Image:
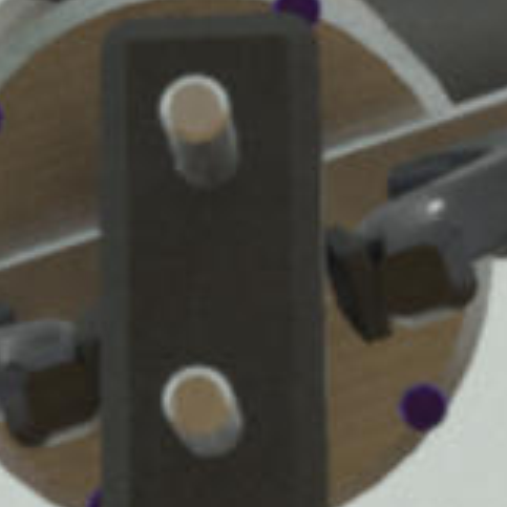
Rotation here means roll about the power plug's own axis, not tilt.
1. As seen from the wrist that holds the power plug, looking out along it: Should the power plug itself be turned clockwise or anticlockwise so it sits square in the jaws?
Clockwise
